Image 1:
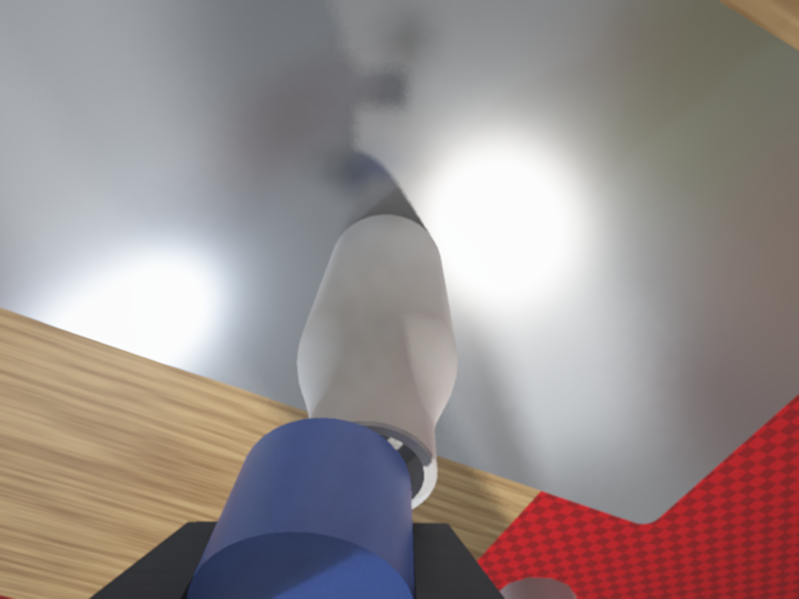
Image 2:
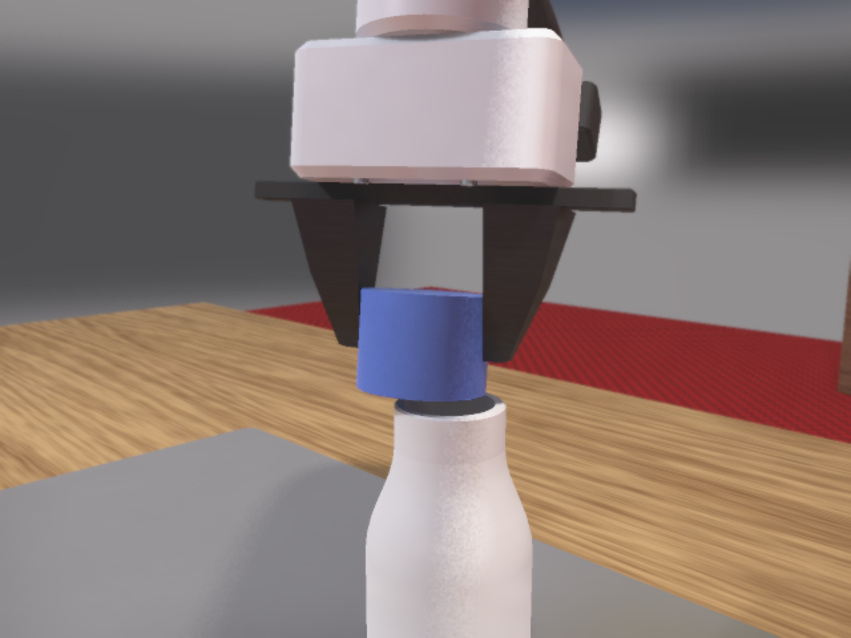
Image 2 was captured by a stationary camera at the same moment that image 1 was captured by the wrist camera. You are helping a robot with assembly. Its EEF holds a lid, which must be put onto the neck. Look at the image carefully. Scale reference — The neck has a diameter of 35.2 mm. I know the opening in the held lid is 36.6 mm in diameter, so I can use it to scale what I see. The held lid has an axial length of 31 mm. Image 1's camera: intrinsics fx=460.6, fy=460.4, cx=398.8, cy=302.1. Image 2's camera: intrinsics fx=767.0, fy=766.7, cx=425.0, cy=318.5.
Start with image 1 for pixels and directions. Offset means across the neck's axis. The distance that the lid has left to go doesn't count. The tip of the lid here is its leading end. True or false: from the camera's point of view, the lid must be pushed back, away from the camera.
False
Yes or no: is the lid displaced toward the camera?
No
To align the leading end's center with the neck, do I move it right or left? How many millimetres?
9 mm right
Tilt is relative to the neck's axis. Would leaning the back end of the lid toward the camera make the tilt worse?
Yes
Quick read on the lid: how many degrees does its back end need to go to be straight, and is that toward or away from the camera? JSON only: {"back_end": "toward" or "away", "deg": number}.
{"back_end": "away", "deg": 6.6}
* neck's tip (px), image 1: (366, 475)
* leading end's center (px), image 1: (326, 486)
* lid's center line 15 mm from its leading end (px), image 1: (316, 539)
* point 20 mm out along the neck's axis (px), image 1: (359, 552)
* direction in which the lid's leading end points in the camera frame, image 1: [0.00, -0.38, 0.92]
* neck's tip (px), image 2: (449, 402)
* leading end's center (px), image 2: (421, 389)
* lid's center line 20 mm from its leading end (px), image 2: (424, 326)
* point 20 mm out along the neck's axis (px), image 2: (450, 340)
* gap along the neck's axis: 3 mm
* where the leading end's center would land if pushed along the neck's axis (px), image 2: (421, 399)
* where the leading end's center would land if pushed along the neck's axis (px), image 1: (328, 475)
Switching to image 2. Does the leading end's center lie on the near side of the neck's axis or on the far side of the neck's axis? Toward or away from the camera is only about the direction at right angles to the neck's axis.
far side
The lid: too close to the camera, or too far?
Too far
